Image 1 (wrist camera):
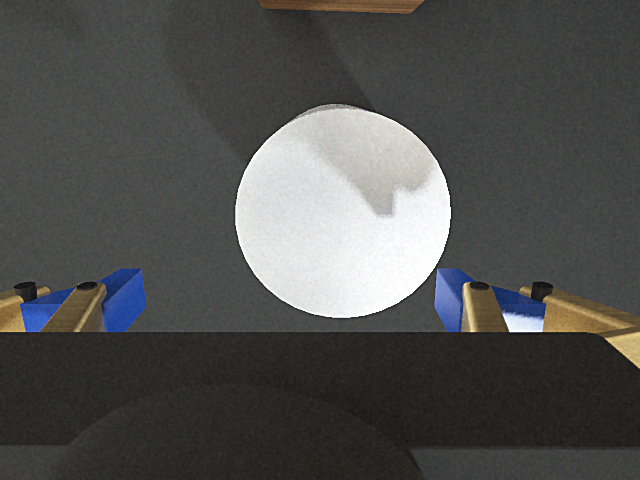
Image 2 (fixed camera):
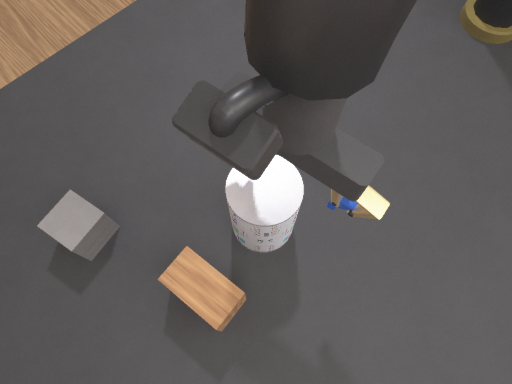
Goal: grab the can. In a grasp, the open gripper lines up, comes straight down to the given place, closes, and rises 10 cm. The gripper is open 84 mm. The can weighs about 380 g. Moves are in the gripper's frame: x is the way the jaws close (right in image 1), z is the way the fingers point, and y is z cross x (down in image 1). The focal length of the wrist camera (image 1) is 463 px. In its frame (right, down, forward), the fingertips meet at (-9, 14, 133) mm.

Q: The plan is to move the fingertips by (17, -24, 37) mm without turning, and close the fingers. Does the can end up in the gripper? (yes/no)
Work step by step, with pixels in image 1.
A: Open fingertips: (224, 183) and (465, 183)
Their height above the table: 104 mm
Way in: clear.
The fingers overlap it by 6 mm from their tips.
Width at the pads: 72 mm
Once gripped, the pads press on it about 10° from head-on.
Weight: about 380 g
Center of mass: (338, 189), 12 mm horizontally from the middle of where it's gripped
The pads can hold that.
Answer: yes
